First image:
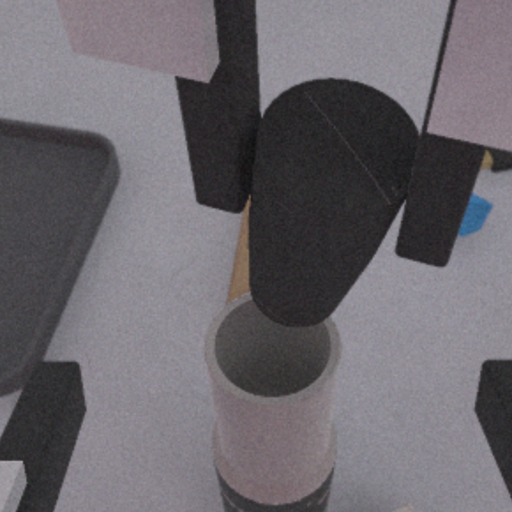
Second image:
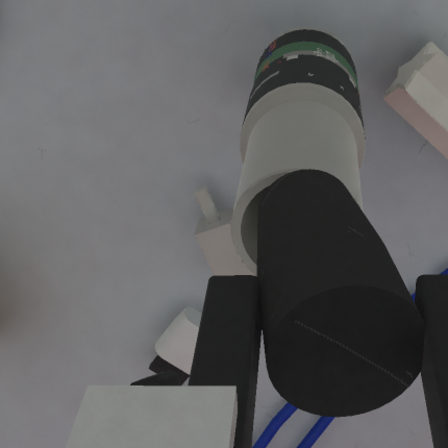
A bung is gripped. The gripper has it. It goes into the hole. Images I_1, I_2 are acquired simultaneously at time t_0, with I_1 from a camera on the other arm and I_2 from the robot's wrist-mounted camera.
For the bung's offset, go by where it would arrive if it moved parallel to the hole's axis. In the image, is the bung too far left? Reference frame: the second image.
No
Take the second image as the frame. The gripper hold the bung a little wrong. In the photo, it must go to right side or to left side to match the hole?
Left side
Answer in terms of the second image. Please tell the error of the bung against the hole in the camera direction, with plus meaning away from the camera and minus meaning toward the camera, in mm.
-8.7 mm
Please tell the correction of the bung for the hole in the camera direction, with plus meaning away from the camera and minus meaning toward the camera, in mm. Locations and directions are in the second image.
+8.7 mm
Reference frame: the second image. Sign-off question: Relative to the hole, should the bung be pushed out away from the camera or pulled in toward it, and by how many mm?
Out away from the camera, 8.7 mm
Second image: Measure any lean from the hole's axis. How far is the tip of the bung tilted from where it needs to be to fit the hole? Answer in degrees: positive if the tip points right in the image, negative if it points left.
-9°
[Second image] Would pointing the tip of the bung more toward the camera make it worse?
Yes
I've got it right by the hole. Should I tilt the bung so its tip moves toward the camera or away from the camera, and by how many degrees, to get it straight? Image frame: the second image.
Tip away from the camera, 3°
